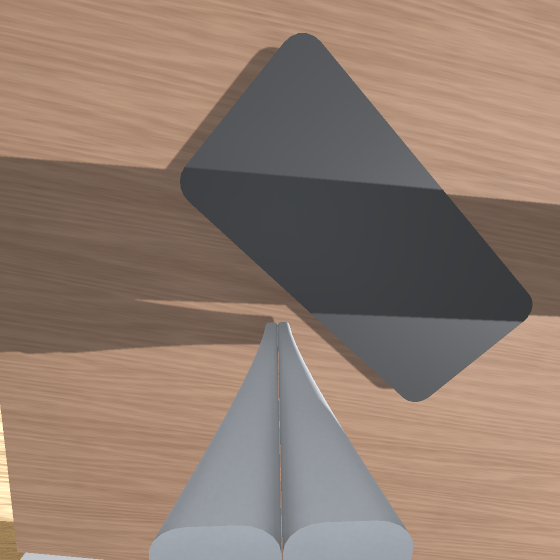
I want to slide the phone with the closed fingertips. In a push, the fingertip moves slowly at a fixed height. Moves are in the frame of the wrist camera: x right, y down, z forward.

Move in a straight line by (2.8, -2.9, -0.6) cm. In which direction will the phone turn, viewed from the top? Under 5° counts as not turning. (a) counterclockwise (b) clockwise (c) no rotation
c

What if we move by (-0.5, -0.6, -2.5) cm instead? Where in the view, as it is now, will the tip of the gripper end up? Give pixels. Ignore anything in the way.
(264, 336)

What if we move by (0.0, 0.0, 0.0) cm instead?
(277, 335)

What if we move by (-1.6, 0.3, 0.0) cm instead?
(245, 341)
